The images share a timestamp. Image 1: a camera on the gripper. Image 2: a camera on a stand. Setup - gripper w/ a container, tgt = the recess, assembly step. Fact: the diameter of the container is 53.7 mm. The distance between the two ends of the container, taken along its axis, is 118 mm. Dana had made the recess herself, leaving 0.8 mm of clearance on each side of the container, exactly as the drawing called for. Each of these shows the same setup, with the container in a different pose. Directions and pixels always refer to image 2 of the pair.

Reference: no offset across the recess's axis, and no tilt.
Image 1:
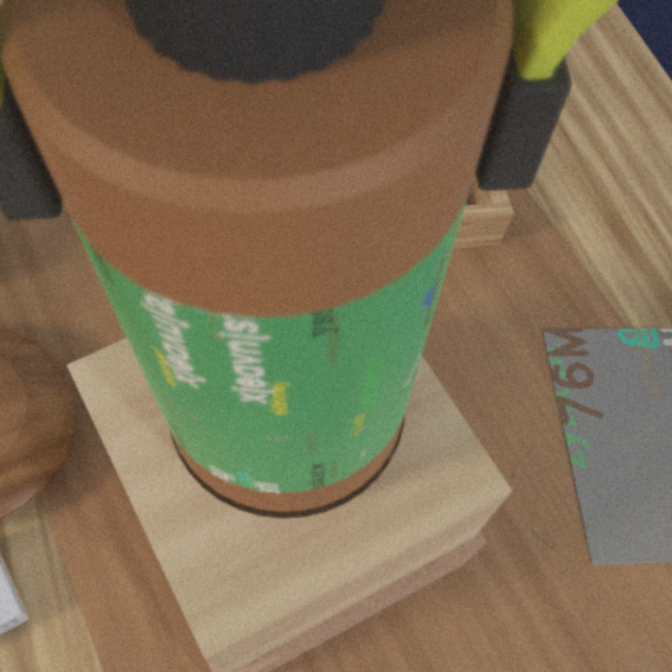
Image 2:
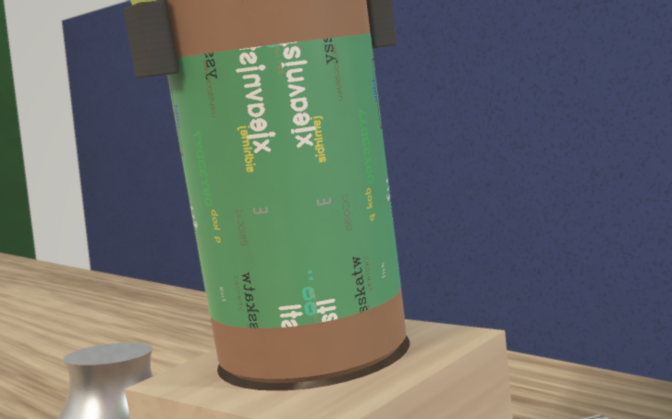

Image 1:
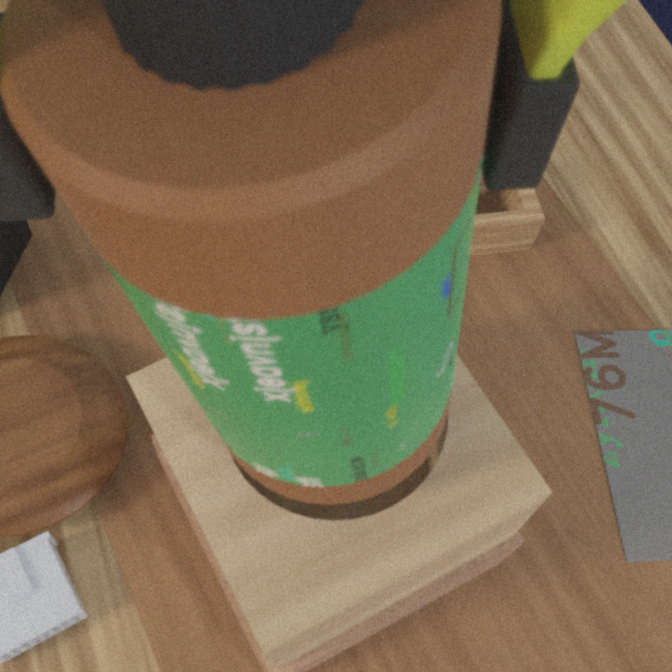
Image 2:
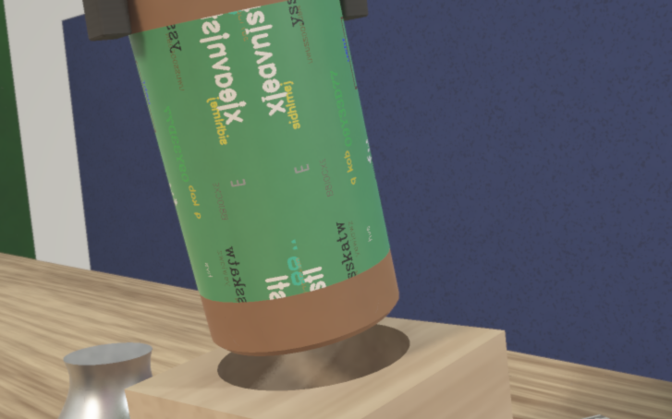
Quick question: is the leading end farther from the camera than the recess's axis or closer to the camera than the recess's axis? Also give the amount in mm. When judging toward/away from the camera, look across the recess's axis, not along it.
Closer, 1 mm
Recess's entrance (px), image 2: [313, 353]
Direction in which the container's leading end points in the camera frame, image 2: [0.20, 0.94, 0.29]
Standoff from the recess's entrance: 11 mm

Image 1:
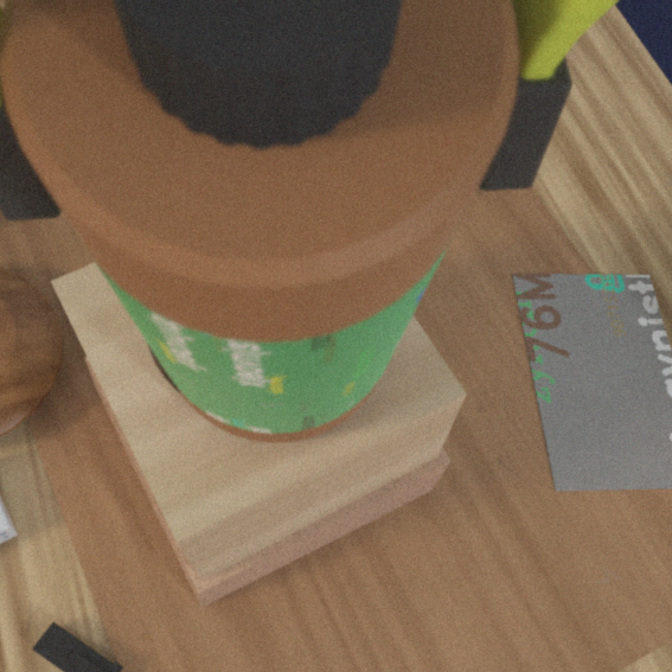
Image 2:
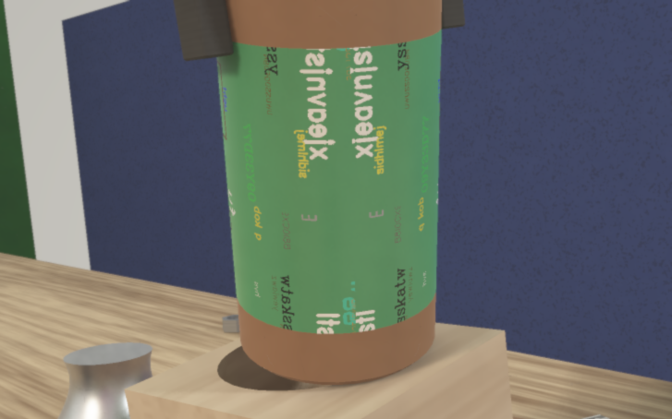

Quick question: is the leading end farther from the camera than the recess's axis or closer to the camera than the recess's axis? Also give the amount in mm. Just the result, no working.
Closer, 6 mm
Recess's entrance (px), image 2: [313, 353]
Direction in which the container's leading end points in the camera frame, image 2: [0.01, 0.91, 0.42]
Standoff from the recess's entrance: 5 mm
